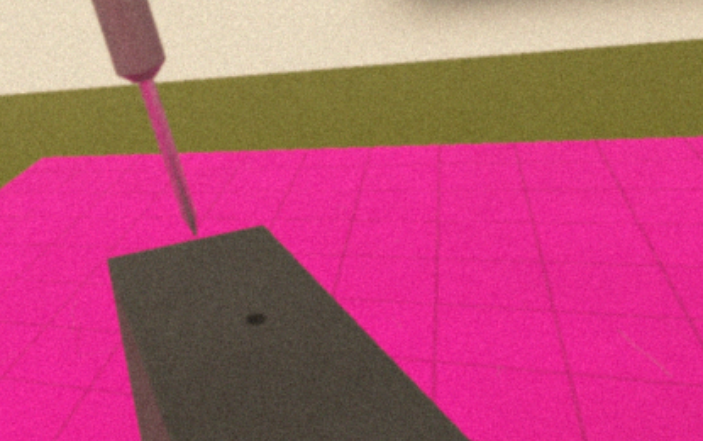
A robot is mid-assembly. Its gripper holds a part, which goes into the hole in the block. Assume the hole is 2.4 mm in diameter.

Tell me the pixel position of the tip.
(196, 236)
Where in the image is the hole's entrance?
(255, 319)
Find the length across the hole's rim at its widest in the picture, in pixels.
21
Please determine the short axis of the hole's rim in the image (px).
11
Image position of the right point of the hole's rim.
(266, 318)
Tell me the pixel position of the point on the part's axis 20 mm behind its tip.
(148, 89)
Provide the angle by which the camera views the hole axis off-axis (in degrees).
59.1
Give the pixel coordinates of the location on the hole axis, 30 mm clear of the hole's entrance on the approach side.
(222, 72)
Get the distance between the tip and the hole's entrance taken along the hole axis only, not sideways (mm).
7.9
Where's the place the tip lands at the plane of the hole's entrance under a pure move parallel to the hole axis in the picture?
(204, 292)
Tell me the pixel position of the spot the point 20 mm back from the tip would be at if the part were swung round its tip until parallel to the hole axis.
(172, 83)
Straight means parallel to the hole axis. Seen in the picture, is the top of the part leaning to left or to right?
left
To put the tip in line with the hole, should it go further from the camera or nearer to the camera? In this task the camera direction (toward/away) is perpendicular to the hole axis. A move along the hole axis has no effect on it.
nearer
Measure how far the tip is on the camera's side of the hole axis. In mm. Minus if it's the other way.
-7.6
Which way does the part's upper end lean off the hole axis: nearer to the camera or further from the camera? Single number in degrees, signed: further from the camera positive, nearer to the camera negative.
-1.9
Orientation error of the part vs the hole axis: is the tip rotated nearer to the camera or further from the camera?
further
